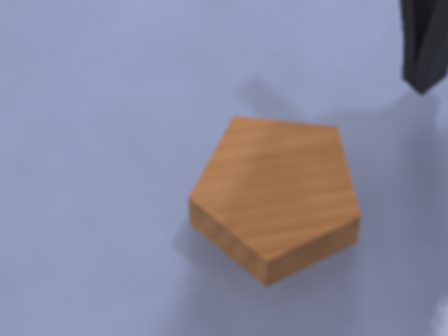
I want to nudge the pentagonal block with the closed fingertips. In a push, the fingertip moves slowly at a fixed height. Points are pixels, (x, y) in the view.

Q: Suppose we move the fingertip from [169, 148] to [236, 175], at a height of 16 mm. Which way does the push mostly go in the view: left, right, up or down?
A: right

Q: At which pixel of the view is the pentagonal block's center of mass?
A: [276, 196]

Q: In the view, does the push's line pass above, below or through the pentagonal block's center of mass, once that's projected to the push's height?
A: Through it

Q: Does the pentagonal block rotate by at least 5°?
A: No.
